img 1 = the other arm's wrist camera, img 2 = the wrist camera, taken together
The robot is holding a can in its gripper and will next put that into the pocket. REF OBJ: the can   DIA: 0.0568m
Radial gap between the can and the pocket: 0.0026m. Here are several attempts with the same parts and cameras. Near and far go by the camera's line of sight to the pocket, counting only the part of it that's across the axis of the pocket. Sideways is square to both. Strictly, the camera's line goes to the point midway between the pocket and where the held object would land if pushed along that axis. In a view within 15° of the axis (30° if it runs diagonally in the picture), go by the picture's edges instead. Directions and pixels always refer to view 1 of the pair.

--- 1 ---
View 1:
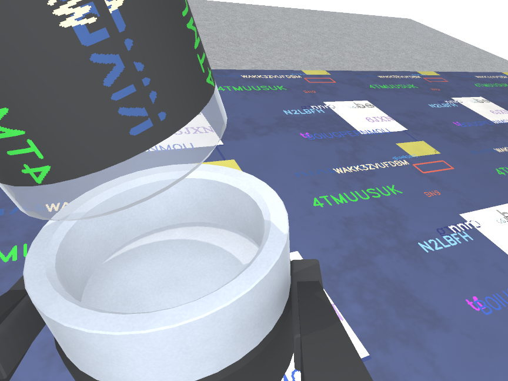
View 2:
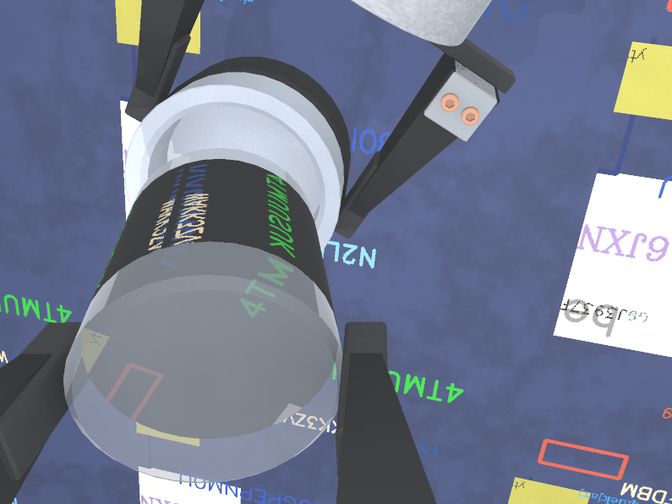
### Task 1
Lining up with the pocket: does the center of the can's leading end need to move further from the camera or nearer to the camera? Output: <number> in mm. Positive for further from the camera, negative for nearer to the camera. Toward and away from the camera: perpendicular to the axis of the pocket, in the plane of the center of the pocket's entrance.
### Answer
-2
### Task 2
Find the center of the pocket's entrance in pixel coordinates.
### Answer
[162, 226]

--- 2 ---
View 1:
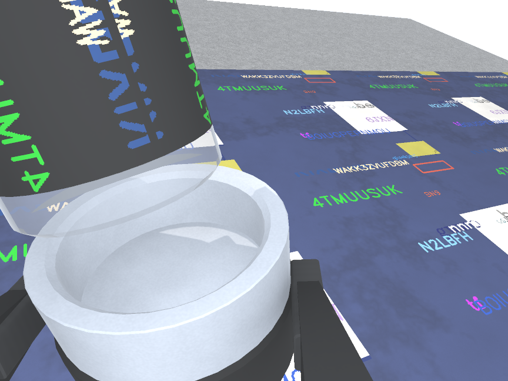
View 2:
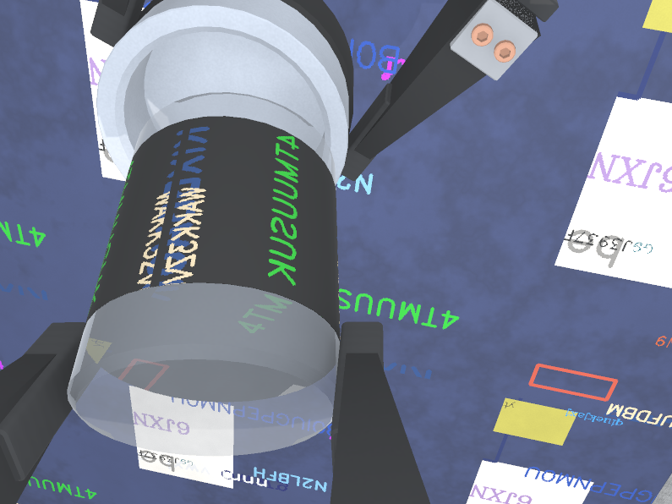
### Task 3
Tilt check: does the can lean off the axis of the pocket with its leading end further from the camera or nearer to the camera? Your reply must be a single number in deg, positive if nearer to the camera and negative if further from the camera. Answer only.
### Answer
14.1
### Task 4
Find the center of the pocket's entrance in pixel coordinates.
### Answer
[162, 226]

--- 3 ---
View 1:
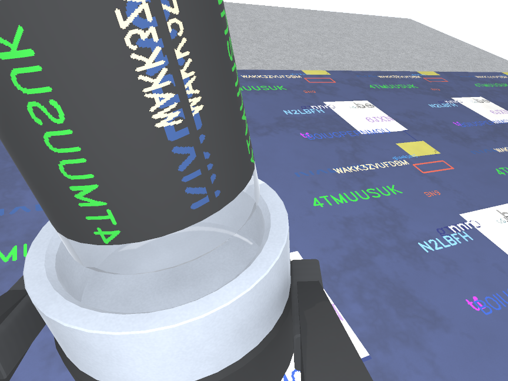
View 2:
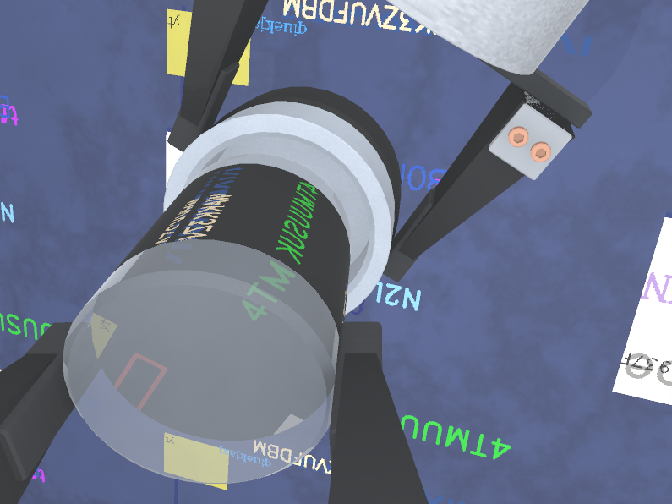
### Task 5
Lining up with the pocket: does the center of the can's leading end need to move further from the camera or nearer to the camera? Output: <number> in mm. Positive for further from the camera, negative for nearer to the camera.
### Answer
0
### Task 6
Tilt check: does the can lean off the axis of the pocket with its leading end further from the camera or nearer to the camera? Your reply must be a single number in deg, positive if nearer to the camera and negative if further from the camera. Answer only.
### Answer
2.7
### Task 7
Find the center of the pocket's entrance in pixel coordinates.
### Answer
[162, 226]

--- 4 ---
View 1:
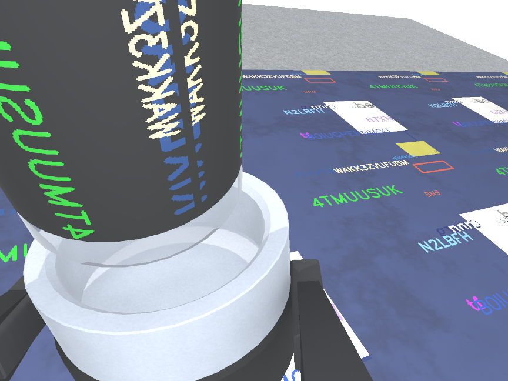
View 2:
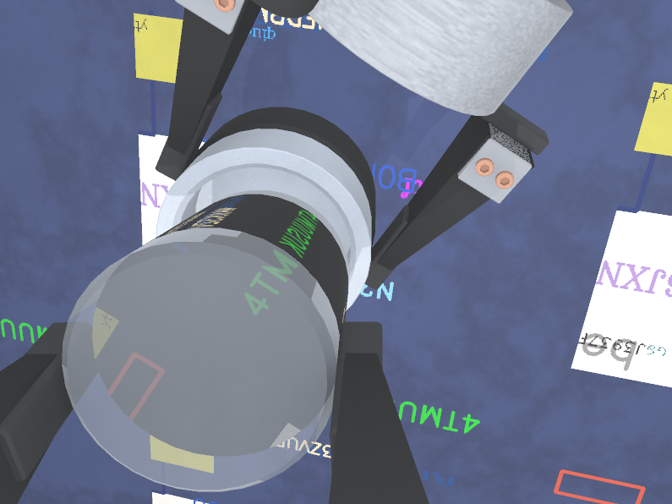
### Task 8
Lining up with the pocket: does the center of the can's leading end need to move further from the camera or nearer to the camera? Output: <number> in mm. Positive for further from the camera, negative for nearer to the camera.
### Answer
1
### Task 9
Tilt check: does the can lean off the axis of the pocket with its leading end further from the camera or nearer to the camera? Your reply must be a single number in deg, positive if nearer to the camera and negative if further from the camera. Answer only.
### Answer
-12.8
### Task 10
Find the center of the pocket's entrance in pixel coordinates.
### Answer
[162, 226]

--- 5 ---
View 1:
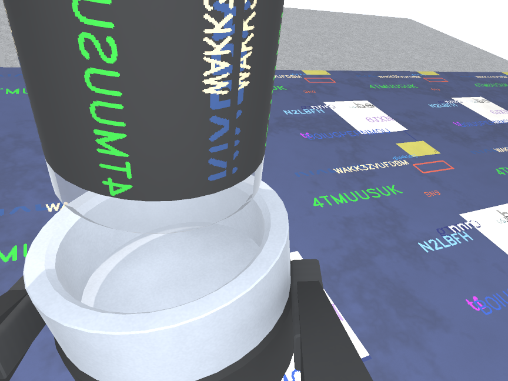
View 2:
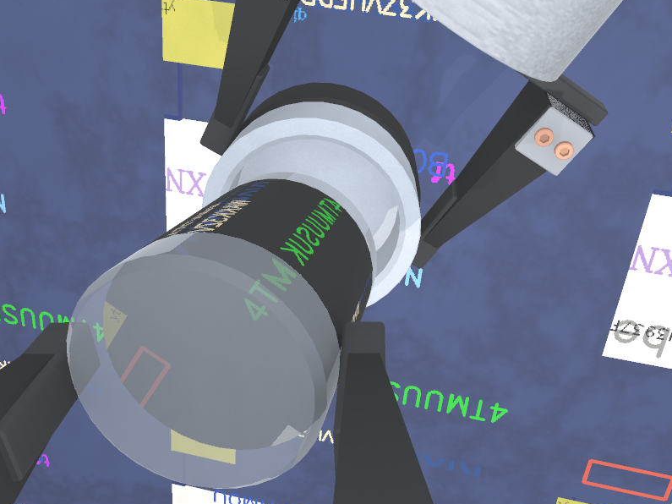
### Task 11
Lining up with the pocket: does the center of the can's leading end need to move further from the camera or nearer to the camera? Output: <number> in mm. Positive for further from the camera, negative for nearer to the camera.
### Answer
-4
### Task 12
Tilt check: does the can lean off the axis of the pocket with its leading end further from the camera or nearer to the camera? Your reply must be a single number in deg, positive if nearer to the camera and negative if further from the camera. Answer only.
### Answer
-4.8
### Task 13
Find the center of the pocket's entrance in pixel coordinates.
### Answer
[162, 226]

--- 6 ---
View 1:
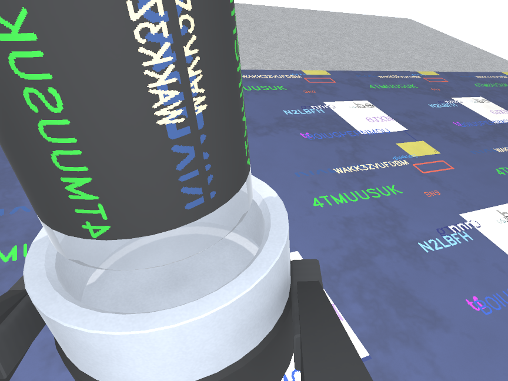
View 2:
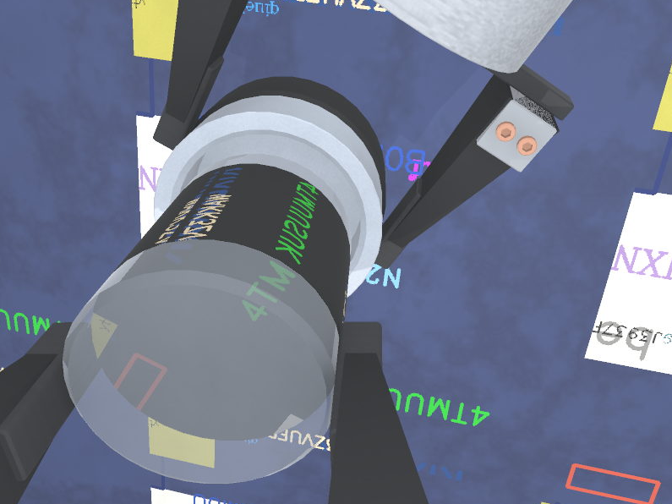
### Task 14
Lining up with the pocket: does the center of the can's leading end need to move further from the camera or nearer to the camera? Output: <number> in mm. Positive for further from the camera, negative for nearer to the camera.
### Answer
0
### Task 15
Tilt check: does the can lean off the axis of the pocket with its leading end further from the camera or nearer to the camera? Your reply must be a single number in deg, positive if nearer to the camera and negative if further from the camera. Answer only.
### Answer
0.0
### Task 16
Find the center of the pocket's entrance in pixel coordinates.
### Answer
[162, 226]
